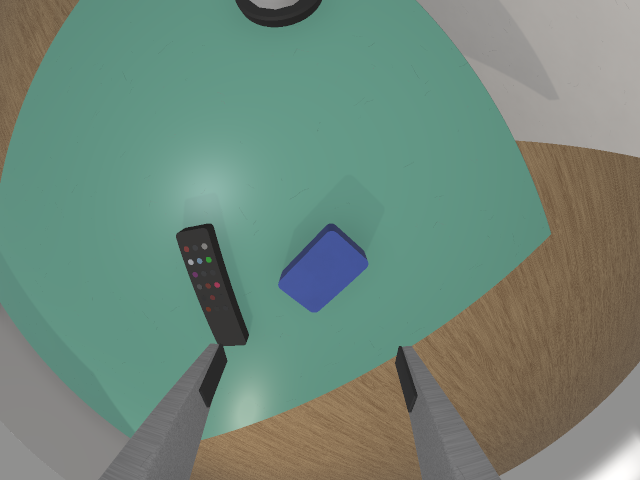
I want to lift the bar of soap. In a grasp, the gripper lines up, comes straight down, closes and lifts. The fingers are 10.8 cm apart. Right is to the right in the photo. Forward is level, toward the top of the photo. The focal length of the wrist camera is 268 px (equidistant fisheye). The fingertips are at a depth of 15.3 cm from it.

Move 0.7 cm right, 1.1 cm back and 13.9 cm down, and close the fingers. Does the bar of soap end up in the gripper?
Yes.

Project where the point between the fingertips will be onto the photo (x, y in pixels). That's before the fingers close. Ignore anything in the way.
(322, 271)
